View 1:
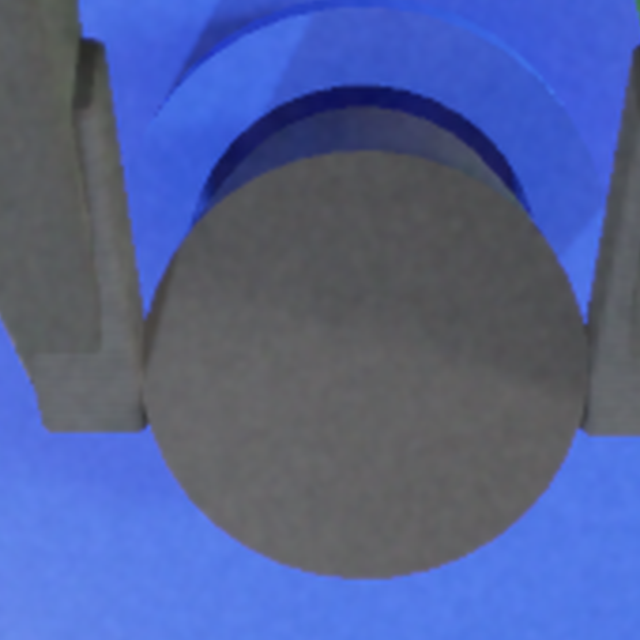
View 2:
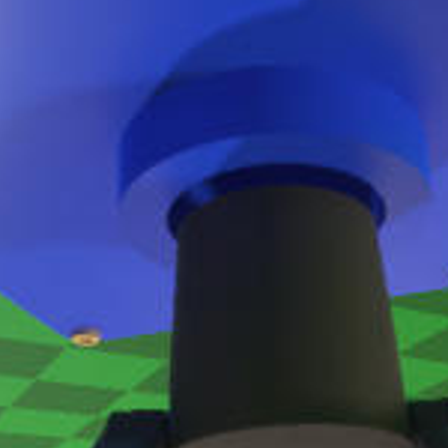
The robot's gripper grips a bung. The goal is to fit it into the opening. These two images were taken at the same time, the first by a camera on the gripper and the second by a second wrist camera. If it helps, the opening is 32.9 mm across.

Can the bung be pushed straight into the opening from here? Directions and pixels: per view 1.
Yes. It's lined up and straight, so guide it straight in.
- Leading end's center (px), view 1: (362, 266)
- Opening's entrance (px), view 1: (362, 260)
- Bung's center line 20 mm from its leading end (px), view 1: (364, 324)
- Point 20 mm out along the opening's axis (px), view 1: (363, 314)
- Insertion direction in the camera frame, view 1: [-0.01, -0.32, 0.95]
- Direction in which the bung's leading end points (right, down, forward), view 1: [-0.01, -0.33, 0.94]
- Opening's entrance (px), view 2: (276, 221)
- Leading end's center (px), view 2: (277, 235)
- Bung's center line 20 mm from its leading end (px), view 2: (284, 361)
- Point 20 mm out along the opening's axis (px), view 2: (283, 346)
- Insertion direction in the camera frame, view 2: [-0.06, -0.96, 0.28]
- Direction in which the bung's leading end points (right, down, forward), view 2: [-0.06, -0.96, 0.28]
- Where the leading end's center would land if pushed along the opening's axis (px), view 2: (276, 221)
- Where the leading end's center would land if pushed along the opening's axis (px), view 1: (362, 260)
